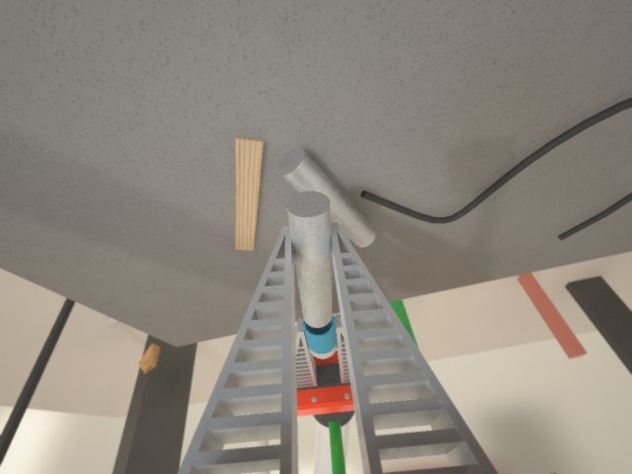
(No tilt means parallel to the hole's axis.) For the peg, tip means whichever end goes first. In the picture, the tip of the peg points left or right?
left

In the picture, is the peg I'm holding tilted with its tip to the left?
Yes

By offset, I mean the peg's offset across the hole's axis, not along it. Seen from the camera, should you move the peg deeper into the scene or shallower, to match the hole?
Deeper

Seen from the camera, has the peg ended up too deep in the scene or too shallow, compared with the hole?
Too shallow

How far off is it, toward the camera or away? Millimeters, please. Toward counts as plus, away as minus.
+6.6 mm
